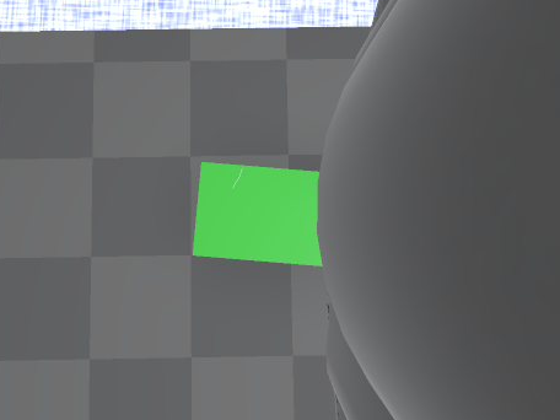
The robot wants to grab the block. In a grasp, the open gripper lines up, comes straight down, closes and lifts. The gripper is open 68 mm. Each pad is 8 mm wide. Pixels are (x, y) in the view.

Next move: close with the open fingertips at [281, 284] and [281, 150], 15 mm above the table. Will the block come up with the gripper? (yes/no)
yes
